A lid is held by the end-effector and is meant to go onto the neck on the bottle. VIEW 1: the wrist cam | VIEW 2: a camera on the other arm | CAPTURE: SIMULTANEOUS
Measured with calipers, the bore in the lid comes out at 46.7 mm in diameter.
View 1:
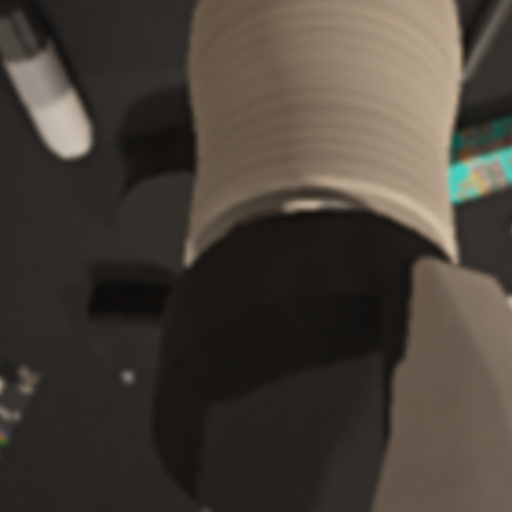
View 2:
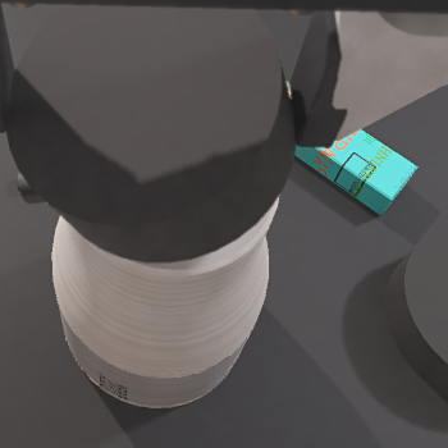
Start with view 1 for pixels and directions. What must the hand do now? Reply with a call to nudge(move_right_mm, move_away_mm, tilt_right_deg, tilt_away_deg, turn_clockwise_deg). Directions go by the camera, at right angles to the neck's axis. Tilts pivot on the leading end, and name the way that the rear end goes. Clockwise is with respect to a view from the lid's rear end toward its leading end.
nudge(0.0, 1.8, -4, 17, 0)
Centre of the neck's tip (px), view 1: (320, 273)
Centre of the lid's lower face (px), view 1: (319, 339)
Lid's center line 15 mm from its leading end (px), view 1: (326, 406)
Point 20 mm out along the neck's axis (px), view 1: (318, 376)
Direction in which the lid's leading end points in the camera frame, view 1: [-0.07, -0.51, 0.86]
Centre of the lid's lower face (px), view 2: (164, 138)
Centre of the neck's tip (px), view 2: (168, 167)
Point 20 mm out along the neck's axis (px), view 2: (174, 120)
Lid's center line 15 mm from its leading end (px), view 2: (142, 103)
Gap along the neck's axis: 14.2 mm
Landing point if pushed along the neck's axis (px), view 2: (160, 170)
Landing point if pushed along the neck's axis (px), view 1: (320, 267)
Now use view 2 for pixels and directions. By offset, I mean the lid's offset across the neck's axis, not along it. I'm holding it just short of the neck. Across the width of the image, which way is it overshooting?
To the left.
